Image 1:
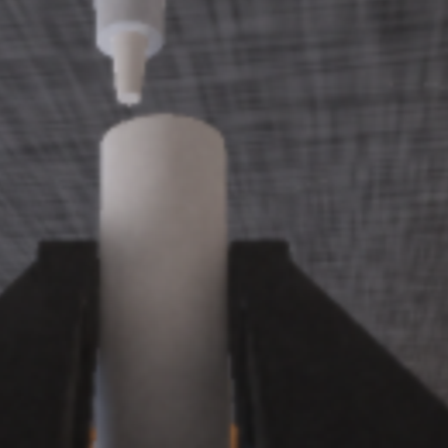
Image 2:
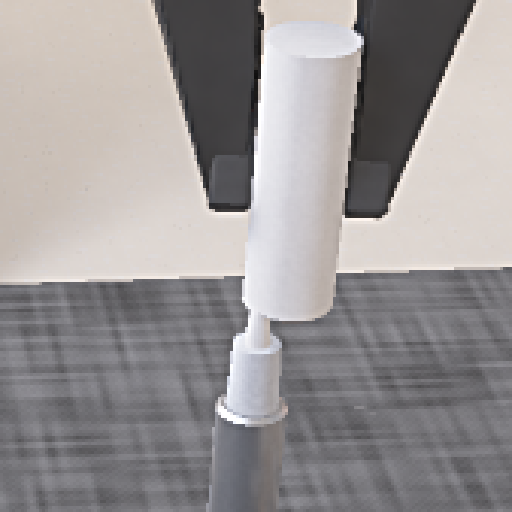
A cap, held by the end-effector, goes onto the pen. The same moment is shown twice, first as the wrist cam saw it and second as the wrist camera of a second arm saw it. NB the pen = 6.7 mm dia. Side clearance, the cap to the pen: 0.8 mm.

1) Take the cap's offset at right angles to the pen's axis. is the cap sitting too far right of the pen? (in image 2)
yes
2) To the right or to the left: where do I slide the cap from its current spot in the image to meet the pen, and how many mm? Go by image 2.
To the left, 3 mm
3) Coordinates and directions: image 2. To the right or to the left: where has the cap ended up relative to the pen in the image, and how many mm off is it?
To the right, 3 mm
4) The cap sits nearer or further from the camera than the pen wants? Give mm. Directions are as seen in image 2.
Nearer, 4 mm.
